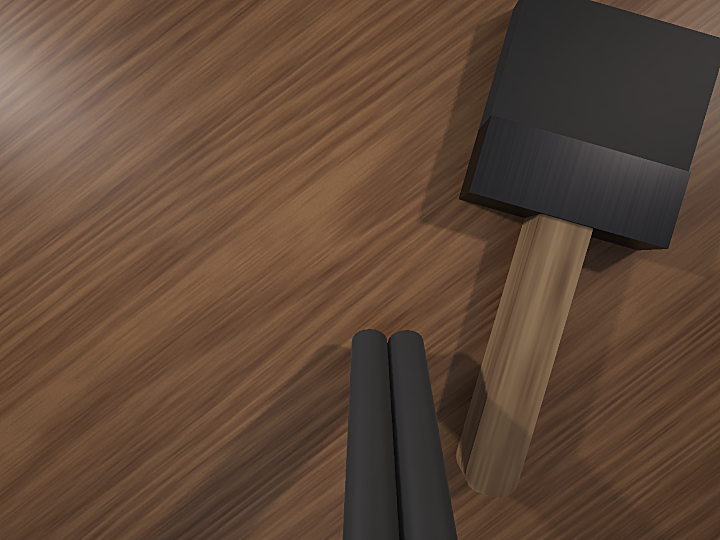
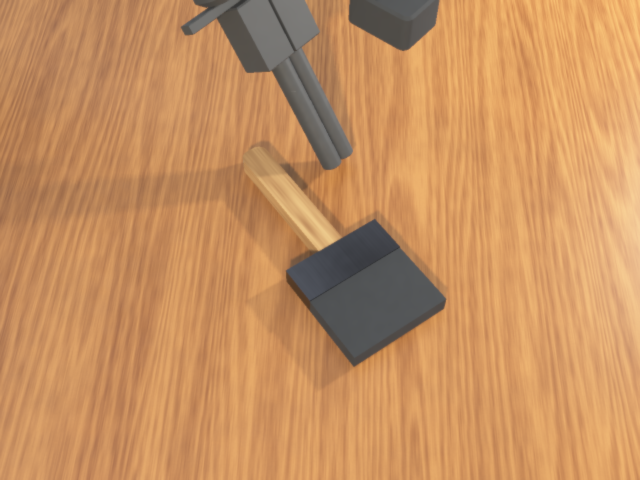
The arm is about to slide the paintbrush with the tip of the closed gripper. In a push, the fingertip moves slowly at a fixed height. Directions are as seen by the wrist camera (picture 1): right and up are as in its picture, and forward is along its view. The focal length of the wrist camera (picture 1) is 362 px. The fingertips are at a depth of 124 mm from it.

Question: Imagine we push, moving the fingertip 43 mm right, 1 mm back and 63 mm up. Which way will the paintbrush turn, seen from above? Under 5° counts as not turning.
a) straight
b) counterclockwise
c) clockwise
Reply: c
